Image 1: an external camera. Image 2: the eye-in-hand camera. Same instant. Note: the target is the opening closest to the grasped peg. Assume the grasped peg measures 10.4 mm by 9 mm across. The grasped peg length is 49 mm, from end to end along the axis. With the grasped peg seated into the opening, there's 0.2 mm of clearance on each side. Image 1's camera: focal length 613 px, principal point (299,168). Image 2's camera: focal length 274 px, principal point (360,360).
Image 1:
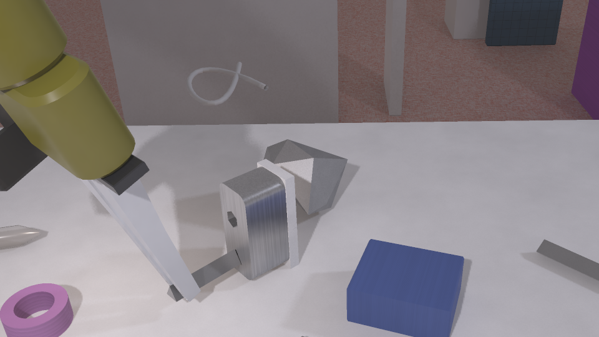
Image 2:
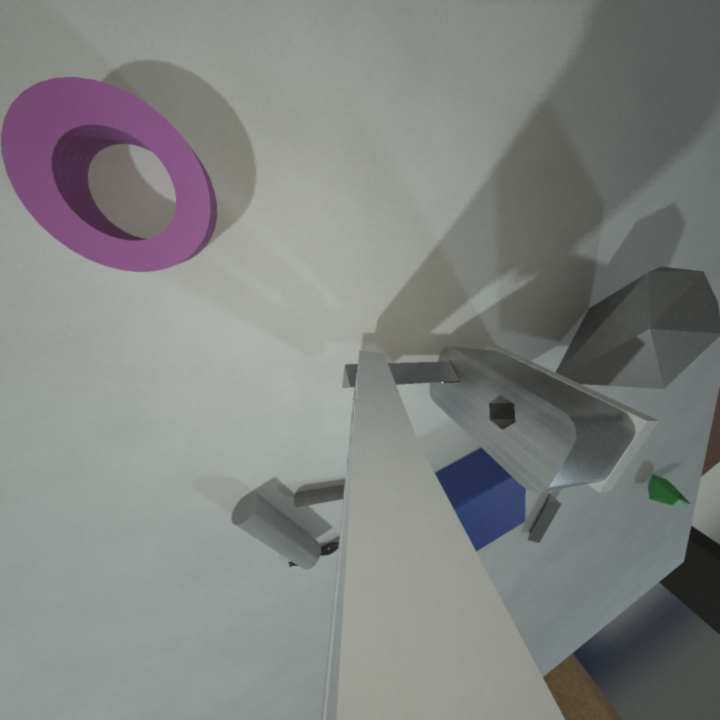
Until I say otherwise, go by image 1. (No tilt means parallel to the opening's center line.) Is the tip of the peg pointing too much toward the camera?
No
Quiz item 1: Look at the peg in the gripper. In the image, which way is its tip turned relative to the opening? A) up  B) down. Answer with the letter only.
A
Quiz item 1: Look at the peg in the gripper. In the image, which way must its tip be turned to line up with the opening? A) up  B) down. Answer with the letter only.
B
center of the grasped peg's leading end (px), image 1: (235,256)
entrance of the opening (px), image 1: (236,257)
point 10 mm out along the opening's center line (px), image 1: (223,264)
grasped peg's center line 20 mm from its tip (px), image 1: (210,271)
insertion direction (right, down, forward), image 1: [0.78, -0.34, 0.53]
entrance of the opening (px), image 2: (450,375)
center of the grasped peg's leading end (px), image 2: (451,374)
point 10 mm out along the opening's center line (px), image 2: (432,374)
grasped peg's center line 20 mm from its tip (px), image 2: (411,376)
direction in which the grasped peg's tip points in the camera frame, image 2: [0.94, -0.02, 0.35]
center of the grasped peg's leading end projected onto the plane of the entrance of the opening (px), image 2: (452,374)
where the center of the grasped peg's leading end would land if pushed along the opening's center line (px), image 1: (236,256)
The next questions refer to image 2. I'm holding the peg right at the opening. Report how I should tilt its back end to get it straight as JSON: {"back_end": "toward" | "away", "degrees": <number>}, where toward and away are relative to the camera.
{"back_end": "toward", "degrees": 2}
